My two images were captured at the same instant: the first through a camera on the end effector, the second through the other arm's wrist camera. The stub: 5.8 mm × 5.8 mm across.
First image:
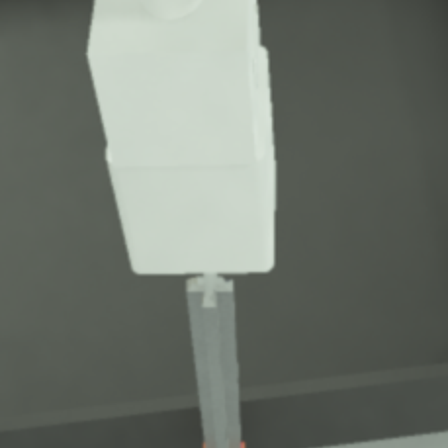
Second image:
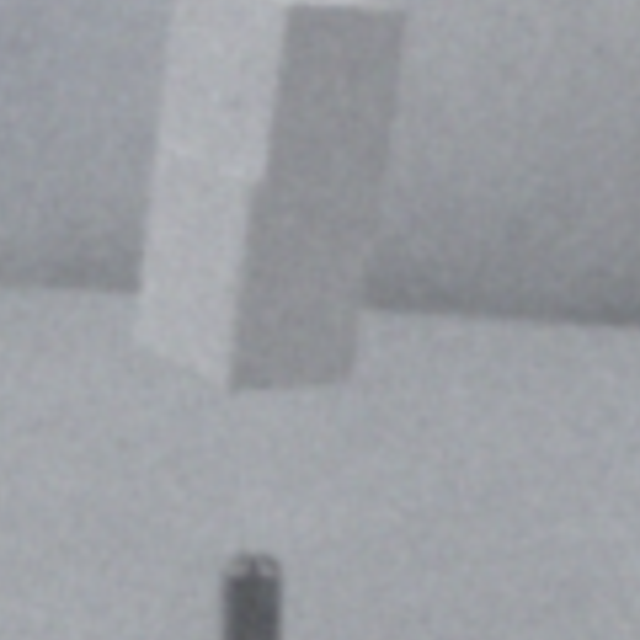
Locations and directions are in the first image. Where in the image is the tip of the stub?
(209, 280)
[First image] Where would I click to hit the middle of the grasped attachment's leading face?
(205, 217)
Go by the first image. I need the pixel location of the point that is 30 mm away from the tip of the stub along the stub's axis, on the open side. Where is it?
(198, 151)
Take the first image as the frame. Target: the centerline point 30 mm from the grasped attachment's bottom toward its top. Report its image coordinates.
(177, 24)
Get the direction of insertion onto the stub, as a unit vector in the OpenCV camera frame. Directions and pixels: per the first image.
[-0.01, 0.53, 0.85]
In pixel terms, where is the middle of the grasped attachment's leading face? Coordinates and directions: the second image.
(243, 362)
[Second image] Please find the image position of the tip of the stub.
(251, 554)
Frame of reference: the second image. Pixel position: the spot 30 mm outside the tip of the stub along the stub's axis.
(256, 239)
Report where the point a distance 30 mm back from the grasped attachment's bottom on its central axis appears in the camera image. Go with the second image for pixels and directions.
(286, 40)
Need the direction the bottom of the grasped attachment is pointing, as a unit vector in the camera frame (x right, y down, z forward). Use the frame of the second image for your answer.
[-0.16, 0.93, 0.32]
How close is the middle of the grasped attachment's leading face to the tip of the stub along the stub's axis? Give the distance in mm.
18.4 mm
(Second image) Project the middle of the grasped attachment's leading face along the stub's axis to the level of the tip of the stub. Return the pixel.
(240, 551)
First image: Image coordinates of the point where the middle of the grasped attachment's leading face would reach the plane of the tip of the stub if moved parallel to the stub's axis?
(211, 290)
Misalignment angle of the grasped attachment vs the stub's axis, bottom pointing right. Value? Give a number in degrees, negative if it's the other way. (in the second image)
-7
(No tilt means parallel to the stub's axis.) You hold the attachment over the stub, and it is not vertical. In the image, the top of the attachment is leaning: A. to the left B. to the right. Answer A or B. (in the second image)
B
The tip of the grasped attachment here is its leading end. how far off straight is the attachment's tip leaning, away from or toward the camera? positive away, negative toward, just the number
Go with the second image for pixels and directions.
+4°
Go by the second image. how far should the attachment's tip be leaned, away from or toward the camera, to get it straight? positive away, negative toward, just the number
-4°
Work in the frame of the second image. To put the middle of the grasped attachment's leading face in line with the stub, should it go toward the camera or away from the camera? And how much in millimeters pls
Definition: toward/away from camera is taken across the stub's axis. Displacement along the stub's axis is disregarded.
Toward, 0.8 mm
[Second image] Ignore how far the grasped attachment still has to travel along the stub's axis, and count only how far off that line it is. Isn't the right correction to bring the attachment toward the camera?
Yes
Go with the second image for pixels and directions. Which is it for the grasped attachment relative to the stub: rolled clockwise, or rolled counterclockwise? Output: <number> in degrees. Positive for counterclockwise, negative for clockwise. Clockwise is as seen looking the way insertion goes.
0
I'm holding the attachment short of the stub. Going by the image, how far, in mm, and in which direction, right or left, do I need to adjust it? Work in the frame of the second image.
1.0 mm, right
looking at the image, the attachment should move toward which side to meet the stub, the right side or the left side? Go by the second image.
the right side
